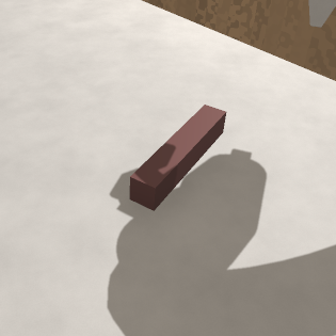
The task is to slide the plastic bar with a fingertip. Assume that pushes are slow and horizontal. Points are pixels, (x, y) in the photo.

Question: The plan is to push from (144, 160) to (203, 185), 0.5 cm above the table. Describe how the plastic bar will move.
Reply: It slides, and turns counterclockwise by about 40° (seen from above).
